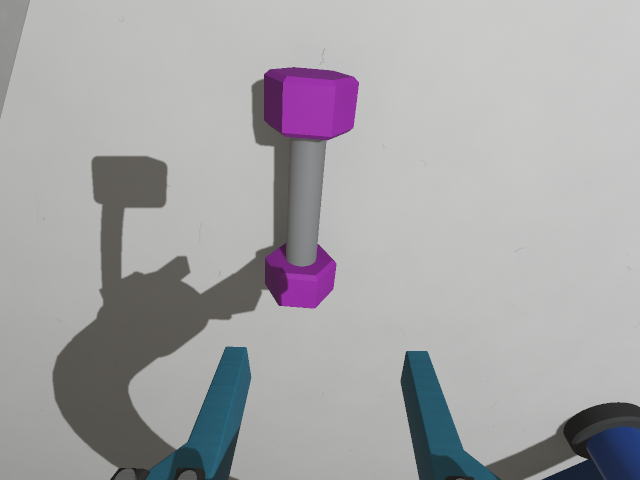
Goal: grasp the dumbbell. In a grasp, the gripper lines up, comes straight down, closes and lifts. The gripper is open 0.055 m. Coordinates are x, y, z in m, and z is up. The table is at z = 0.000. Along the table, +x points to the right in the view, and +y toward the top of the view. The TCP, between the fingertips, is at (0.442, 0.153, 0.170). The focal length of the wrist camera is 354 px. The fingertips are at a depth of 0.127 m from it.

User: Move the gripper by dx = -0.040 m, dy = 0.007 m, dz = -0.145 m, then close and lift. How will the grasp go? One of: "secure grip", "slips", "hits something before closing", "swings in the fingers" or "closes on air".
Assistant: hits something before closing

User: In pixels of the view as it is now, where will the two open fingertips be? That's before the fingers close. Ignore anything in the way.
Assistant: (232, 185) and (310, 186)

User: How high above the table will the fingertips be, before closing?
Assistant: 0.026 m

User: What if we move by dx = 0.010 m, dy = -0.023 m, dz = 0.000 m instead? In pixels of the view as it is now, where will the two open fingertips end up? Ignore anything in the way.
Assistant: (279, 403) and (420, 407)

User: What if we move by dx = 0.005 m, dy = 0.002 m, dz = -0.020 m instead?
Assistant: (269, 319) and (406, 322)

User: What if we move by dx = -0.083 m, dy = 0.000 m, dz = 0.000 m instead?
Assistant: (22, 358) and (171, 361)

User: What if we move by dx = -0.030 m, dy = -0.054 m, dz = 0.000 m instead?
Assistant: (193, 443) and (318, 446)

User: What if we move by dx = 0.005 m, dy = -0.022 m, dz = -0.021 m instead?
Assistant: (273, 357) and (399, 360)

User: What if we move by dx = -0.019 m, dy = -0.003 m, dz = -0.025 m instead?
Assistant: (217, 318) and (347, 321)

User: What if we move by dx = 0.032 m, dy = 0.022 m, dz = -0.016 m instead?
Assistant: (337, 288) and (490, 291)

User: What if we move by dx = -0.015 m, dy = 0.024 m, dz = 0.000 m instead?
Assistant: (195, 313) and (365, 317)
